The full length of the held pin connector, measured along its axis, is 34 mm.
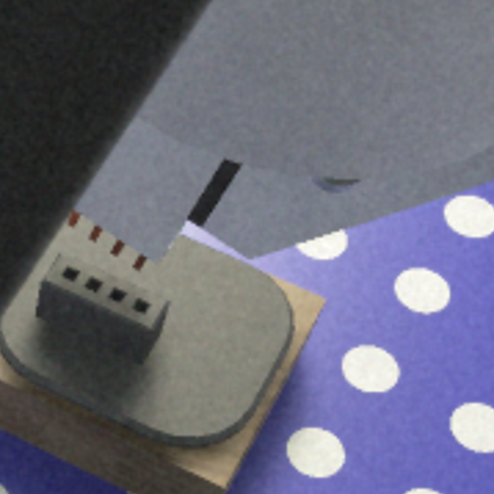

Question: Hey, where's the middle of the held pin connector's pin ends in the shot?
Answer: (104, 244)

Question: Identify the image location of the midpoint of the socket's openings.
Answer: (105, 289)

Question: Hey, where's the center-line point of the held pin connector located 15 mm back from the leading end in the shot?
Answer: (136, 186)

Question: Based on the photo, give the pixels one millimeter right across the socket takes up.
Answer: 7.5

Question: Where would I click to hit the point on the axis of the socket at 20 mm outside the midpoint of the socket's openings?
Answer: (127, 194)

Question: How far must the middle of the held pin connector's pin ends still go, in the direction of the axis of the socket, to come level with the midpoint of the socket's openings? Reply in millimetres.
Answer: 3.6 mm

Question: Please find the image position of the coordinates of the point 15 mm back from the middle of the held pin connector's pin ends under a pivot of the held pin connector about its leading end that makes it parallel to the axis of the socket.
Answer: (120, 171)

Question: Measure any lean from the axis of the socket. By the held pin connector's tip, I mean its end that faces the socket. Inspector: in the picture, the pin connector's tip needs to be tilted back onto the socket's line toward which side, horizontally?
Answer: Right

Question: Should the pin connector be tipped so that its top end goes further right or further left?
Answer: left

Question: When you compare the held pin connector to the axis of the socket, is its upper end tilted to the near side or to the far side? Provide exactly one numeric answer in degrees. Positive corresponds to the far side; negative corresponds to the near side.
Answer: -6

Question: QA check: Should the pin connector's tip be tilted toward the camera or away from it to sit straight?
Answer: The tip should be tilted 6° toward the camera.

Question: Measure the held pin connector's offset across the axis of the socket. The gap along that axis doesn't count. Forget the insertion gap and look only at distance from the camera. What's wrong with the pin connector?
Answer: Too far from the camera.

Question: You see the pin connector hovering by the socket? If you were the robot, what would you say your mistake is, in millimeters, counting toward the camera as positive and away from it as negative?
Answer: -4.5 mm

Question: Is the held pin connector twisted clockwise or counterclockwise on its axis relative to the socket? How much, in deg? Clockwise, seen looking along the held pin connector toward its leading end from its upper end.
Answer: 4° clockwise
